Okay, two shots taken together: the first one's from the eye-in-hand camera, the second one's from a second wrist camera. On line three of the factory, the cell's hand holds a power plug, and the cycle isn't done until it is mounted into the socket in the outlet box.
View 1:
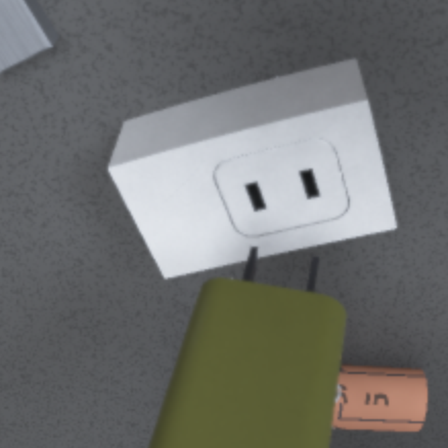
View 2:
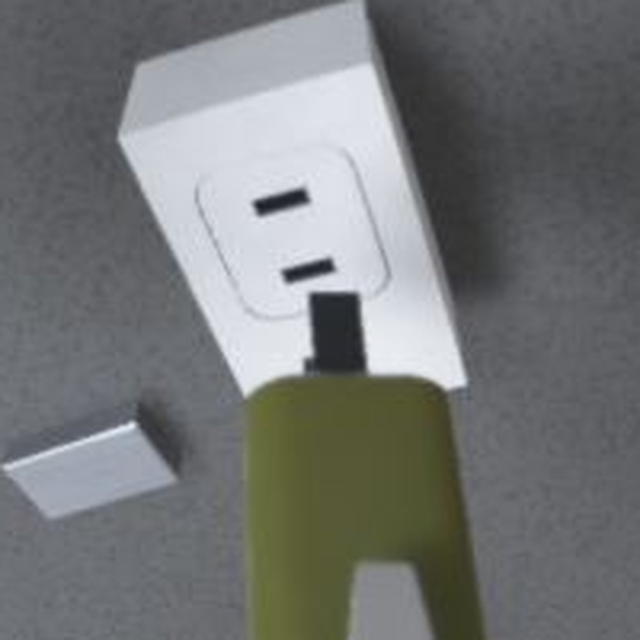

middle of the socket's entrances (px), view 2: [295, 237]
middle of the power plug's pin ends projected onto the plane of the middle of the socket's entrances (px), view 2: [325, 235]
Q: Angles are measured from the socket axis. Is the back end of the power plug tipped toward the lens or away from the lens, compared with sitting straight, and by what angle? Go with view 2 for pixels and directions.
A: Away from the lens, 9°
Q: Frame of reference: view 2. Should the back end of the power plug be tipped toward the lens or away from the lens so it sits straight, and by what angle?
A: Toward the lens, 9°
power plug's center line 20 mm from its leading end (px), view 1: [268, 333]
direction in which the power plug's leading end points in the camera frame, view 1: [0.22, -0.74, 0.64]
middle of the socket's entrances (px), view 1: [282, 190]
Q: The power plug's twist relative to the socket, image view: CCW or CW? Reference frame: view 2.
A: CW
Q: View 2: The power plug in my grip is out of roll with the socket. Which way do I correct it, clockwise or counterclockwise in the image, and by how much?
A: Counterclockwise, by 20°.
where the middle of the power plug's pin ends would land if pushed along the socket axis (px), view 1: [283, 205]
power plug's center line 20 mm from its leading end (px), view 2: [341, 456]
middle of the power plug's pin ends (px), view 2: [329, 326]
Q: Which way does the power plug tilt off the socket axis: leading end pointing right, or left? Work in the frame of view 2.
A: left
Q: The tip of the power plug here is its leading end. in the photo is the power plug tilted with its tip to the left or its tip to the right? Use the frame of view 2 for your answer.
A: left
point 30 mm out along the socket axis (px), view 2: [296, 383]
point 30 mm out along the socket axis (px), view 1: [284, 279]
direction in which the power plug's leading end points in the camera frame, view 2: [-0.07, -0.84, 0.53]
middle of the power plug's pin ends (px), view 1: [284, 261]
